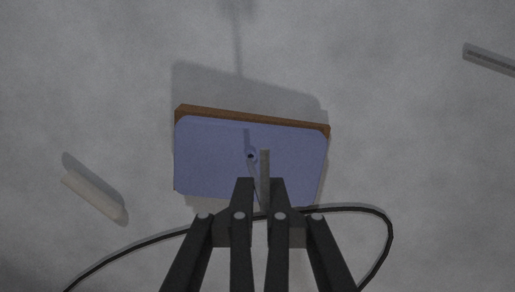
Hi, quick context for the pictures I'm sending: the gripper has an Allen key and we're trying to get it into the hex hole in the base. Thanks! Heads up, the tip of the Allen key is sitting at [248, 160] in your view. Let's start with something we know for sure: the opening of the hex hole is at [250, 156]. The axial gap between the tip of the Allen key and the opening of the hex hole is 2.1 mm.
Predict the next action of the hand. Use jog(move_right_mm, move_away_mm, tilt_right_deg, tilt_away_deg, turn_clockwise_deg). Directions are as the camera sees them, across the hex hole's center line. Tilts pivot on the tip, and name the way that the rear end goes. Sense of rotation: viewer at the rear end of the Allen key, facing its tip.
jog(1.3, -2.0, -6, 9, 7)
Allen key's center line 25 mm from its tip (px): [252, 171]
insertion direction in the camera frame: [-0.02, -0.37, 0.93]
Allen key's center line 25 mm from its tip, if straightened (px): [248, 177]
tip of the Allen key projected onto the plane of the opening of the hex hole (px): [248, 159]
